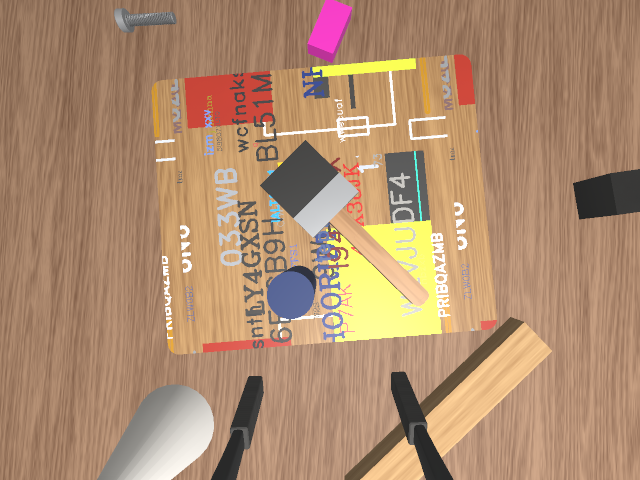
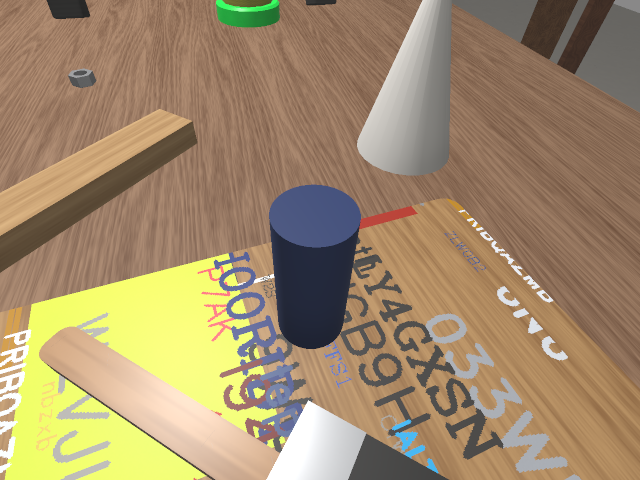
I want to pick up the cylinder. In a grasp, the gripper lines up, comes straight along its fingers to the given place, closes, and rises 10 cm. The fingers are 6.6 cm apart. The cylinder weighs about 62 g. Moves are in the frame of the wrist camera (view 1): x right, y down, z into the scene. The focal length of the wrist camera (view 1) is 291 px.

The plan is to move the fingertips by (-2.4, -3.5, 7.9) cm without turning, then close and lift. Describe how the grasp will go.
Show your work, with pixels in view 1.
Open fingertips: (252, 290) and (336, 287)
Their height above the table: 5.6 cm
Way in: clear.
The fingers overlap it by 2.1 cm from their tips.
Width at the pads: 3.3 cm
Once gripped, the pads press on it head-on.
Weight: about 62 g
Center of mass: (295, 288)
The pads can hold that.
Answer: It's held firmly, and lifts cleanly.
